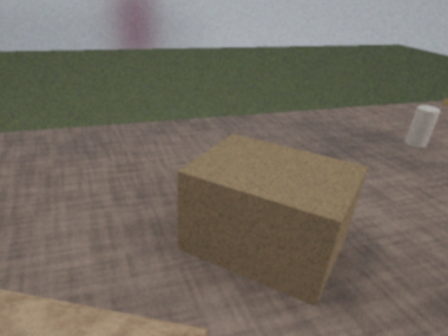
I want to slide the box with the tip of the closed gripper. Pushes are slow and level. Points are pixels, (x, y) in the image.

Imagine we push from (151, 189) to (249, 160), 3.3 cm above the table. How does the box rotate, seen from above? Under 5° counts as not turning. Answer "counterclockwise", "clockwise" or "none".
clockwise
